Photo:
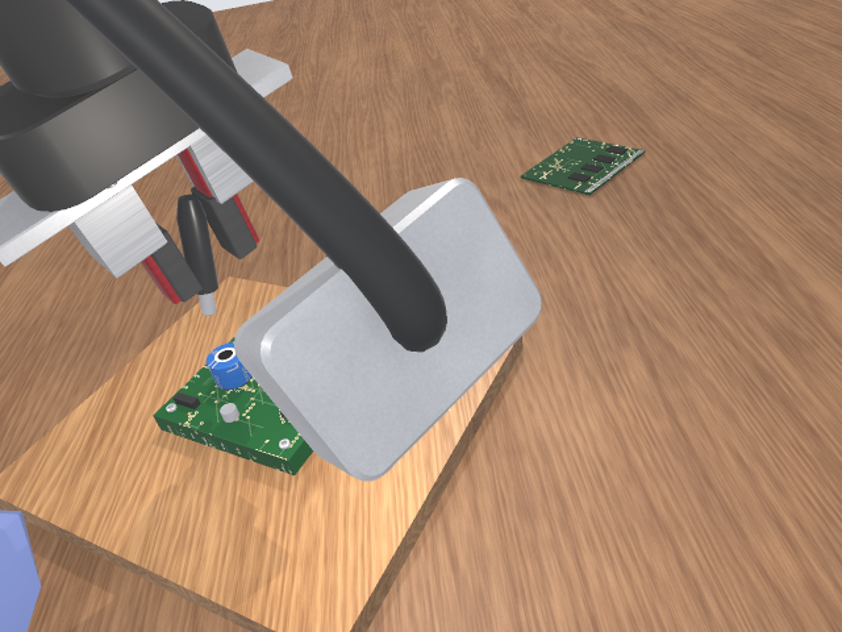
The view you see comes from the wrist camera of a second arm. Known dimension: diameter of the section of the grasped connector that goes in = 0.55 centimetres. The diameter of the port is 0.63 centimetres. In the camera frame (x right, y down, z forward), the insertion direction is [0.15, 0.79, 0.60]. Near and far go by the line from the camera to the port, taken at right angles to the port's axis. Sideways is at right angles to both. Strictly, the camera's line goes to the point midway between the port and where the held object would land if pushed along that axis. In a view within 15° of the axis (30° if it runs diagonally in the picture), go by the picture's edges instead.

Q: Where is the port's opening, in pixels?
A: (225, 354)
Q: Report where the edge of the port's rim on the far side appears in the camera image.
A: (223, 350)
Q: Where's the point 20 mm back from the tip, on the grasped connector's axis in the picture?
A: (200, 266)
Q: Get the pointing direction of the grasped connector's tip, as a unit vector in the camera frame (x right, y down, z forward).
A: [0.00, 0.86, 0.51]
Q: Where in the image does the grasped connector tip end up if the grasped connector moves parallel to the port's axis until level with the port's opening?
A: (227, 354)
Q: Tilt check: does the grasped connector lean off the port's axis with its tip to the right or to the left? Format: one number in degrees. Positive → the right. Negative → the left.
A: -11
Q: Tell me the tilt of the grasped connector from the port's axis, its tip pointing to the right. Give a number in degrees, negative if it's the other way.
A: -11
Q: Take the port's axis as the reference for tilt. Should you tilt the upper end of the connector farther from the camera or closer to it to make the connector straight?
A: closer
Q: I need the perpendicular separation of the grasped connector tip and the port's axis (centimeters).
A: 0.09 cm
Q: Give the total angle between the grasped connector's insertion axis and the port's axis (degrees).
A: 11°
